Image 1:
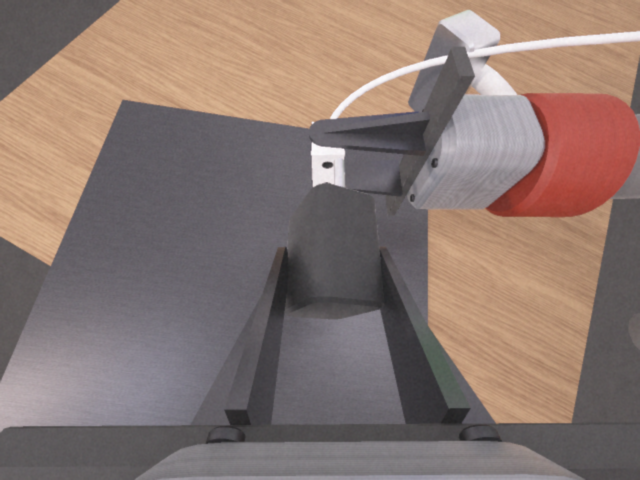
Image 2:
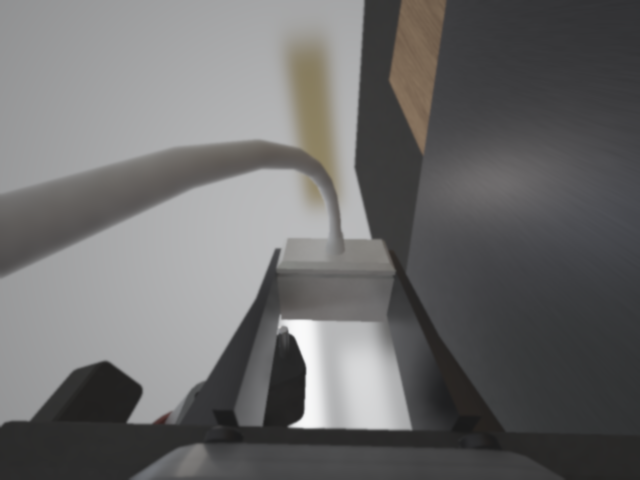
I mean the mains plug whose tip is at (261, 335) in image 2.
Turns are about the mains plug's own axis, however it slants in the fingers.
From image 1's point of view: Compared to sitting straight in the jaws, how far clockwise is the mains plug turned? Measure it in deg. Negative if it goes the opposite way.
23.9

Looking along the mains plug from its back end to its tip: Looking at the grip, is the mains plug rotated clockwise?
Yes
